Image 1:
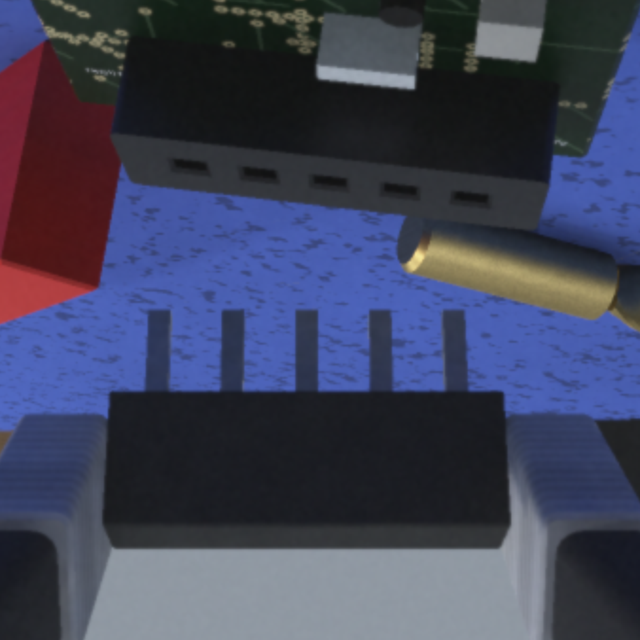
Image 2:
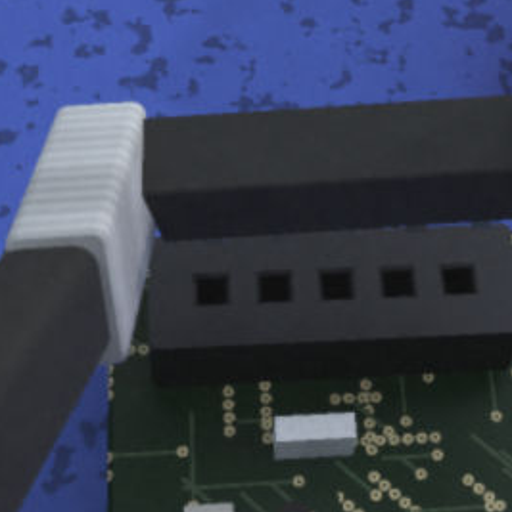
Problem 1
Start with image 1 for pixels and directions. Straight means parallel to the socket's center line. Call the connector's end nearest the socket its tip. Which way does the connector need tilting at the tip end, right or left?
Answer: Right

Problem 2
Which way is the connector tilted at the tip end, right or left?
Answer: Left

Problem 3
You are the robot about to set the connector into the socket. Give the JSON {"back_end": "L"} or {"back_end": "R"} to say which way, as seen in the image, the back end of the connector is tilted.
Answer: {"back_end": "R"}

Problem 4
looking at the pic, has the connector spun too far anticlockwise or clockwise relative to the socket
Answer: clockwise

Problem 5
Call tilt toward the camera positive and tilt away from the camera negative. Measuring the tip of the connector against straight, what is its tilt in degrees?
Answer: -9°

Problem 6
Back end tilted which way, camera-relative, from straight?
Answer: Toward the camera.
